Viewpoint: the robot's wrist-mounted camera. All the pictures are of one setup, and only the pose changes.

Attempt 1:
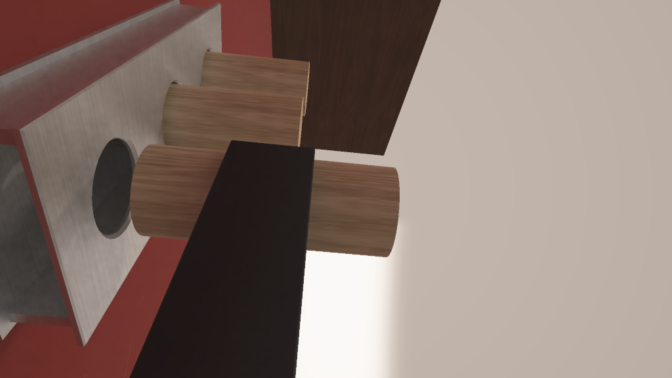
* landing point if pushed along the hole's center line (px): (119, 187)
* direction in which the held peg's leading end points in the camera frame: [-0.99, -0.09, -0.04]

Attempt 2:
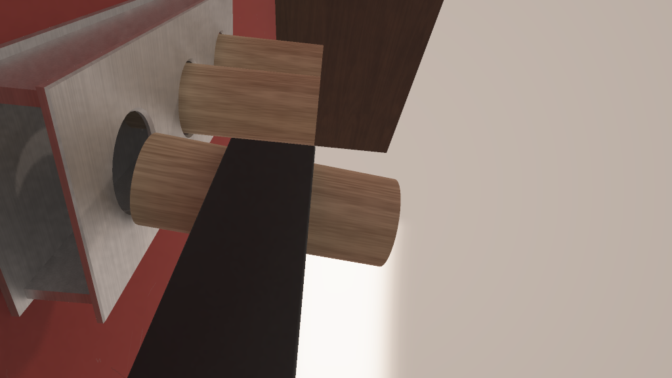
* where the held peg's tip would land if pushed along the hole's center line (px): (138, 177)
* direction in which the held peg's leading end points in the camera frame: [-0.98, -0.19, -0.10]

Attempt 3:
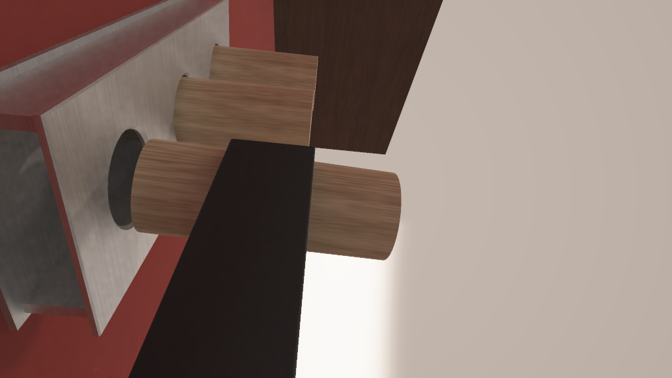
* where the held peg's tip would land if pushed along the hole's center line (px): (129, 183)
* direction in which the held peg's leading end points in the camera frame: [-0.98, -0.13, -0.12]

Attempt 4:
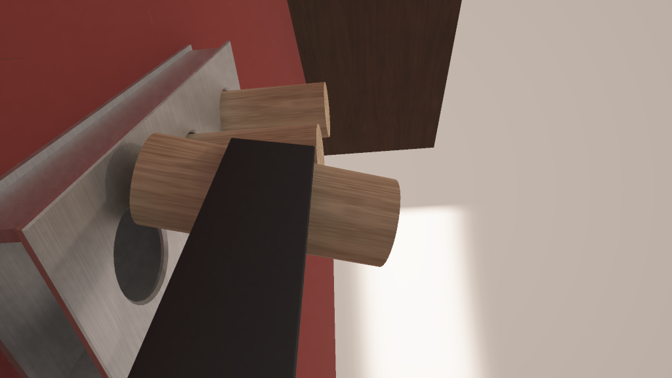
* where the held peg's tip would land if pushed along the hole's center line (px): (135, 179)
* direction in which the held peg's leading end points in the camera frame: [-0.98, -0.19, -0.09]

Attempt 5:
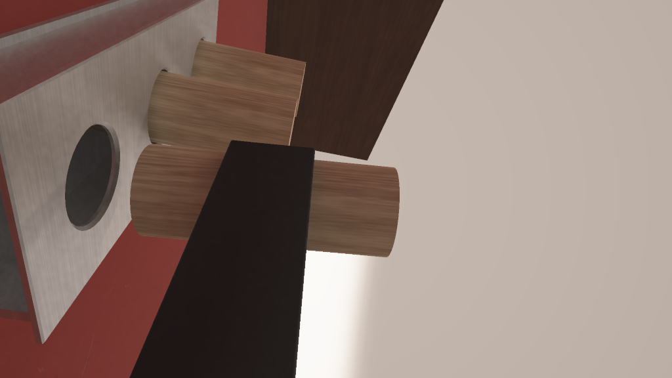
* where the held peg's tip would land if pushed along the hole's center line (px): (105, 182)
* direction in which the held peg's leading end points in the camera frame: [-0.99, -0.09, -0.04]

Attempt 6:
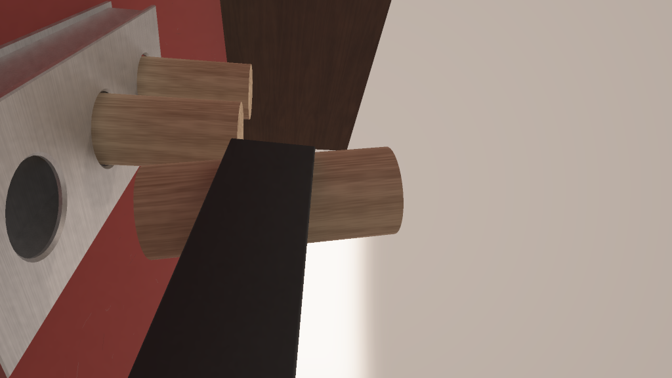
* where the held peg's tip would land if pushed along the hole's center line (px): (40, 208)
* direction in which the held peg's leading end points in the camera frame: [-0.99, 0.09, -0.14]

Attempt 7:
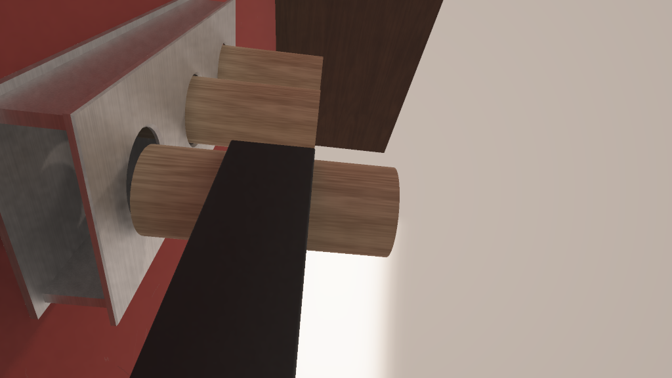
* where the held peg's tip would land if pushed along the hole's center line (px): (141, 189)
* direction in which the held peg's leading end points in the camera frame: [-0.99, -0.09, -0.04]

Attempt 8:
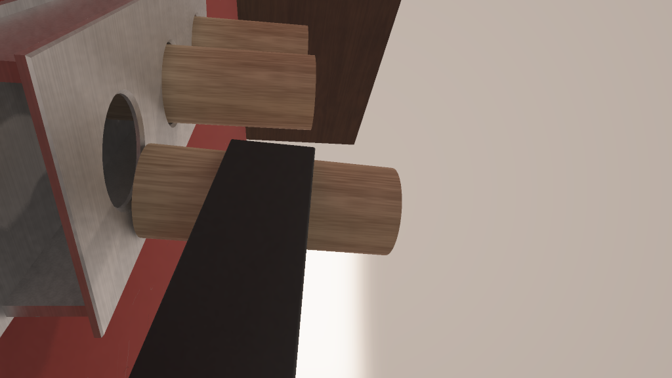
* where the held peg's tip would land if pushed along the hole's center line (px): (143, 190)
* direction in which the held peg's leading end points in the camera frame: [-0.99, -0.09, -0.14]
